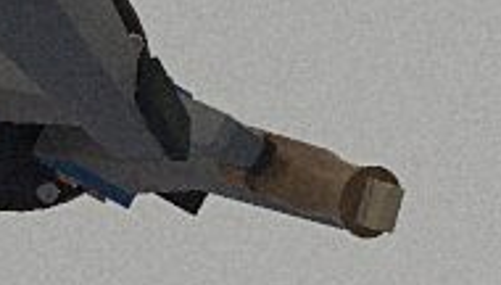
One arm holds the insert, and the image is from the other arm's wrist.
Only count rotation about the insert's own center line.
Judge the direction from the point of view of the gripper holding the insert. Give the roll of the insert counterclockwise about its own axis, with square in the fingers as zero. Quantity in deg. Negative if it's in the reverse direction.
-16

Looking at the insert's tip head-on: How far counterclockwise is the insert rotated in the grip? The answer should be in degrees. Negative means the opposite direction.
16

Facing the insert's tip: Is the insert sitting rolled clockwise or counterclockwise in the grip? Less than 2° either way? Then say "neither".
Counterclockwise

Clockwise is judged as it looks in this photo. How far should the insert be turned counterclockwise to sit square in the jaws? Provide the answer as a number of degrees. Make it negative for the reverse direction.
-16
